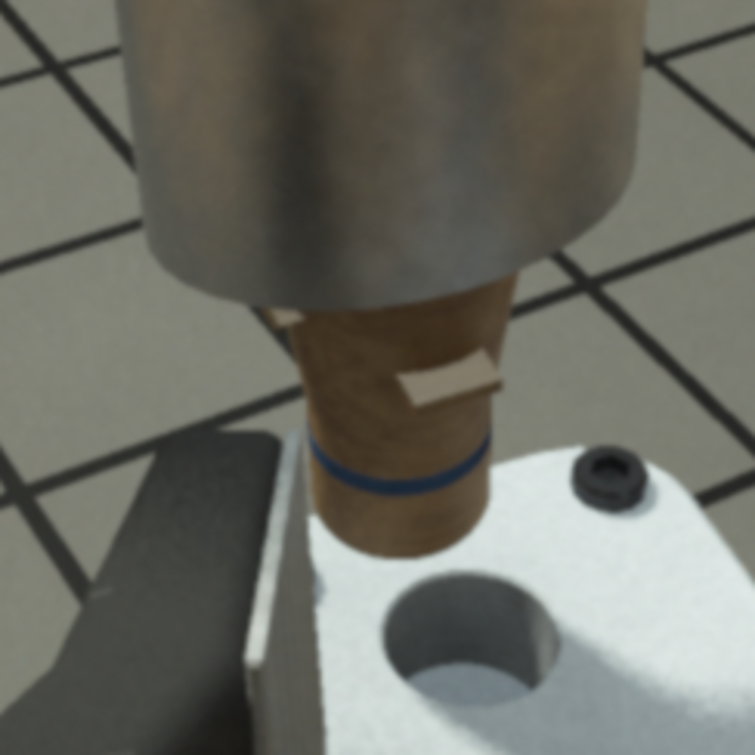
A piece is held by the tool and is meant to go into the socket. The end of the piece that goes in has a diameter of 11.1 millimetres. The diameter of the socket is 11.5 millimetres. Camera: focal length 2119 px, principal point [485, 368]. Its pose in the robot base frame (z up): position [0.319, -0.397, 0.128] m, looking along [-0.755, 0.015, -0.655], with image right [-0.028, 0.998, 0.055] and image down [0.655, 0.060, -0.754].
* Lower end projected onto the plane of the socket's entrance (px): [397, 607]

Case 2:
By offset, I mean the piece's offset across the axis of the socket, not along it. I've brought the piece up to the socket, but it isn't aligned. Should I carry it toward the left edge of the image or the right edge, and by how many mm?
The right edge, 5 mm

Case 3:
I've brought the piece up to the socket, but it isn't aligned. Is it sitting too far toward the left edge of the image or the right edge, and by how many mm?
The left edge, 5 mm
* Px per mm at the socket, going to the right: 15.4
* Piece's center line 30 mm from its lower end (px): [393, 107]

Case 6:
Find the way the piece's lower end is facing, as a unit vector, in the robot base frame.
[-0.05, 0.04, -1.00]

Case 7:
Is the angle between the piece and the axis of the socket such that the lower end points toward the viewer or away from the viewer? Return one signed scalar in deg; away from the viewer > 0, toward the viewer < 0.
3

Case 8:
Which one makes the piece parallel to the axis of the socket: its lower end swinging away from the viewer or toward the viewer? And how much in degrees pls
Toward, 3°
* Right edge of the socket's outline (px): [559, 641]

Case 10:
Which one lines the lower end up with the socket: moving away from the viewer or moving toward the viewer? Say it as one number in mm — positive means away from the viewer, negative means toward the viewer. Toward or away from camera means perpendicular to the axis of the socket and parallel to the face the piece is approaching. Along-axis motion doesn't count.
-2

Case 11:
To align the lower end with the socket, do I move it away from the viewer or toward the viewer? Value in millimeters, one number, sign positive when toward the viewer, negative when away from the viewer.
2
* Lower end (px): [401, 496]

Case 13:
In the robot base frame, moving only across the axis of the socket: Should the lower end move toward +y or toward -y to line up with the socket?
+y

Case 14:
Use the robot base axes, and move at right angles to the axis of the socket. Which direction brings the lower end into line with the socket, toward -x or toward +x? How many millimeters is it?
+x, 2 mm
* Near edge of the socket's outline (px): [468, 704]
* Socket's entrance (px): [471, 636]

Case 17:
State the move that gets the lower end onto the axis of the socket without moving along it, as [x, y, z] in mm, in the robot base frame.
[2.1, 5.0, 0.0]

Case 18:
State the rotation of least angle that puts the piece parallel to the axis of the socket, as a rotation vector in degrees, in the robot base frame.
[-2, -3, 0]
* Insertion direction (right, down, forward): [-0.05, 0.75, 0.66]

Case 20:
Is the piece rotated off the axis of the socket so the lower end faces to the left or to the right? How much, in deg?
Right, 2°
